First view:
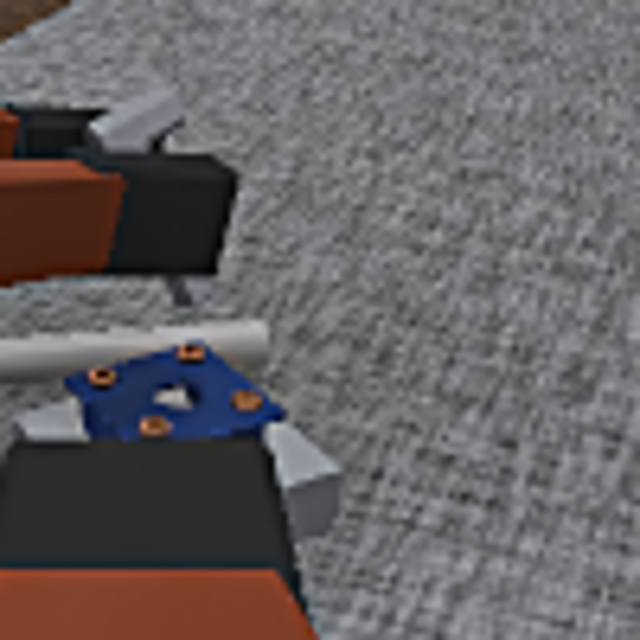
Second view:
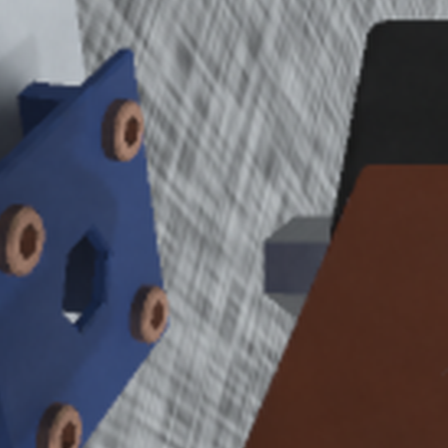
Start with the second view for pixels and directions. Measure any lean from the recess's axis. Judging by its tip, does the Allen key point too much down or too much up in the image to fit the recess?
down

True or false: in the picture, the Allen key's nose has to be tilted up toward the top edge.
True

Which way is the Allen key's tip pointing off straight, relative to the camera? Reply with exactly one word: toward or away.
away

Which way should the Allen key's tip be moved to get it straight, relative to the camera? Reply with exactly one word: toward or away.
toward

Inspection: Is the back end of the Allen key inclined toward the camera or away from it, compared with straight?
The back end is inclined 25.8° toward the camera.

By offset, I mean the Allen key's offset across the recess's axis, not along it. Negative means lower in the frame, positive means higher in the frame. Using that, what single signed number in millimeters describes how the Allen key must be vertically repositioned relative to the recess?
-4 mm

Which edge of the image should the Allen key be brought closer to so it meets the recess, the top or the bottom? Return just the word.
bottom

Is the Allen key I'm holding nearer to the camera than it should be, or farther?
It's farther than it should be.
